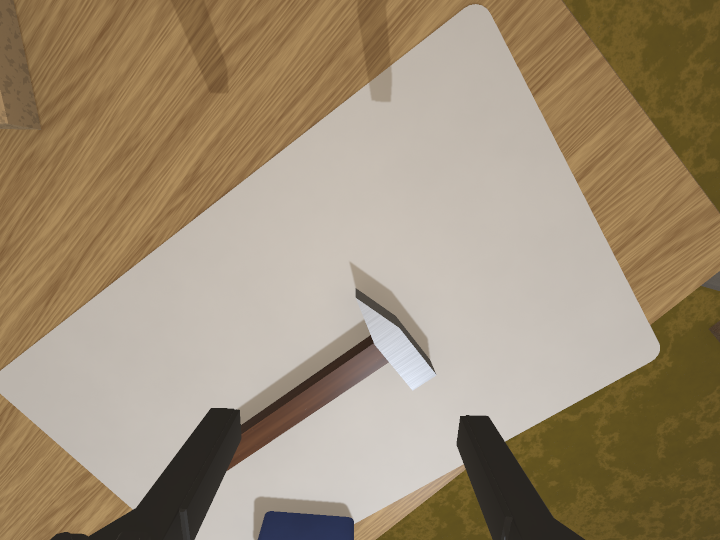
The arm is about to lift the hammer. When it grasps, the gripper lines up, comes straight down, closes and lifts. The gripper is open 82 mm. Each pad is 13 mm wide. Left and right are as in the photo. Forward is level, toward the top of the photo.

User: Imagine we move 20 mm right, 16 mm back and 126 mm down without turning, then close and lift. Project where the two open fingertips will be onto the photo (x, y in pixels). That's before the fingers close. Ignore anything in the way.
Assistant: (326, 323) and (432, 327)

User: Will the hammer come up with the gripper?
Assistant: Yes.

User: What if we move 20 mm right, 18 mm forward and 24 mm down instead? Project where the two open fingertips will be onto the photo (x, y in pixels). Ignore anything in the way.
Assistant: (302, 347) and (489, 353)

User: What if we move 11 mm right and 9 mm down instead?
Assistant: (275, 407) and (477, 413)

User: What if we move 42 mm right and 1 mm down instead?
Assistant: (353, 421) and (567, 427)

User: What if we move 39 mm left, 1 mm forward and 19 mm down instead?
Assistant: (166, 390) and (356, 395)

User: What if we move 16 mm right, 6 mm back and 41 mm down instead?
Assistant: (302, 375) and (463, 380)

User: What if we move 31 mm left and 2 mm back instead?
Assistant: (158, 428) and (375, 434)

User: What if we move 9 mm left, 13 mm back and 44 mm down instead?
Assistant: (256, 383) and (413, 388)
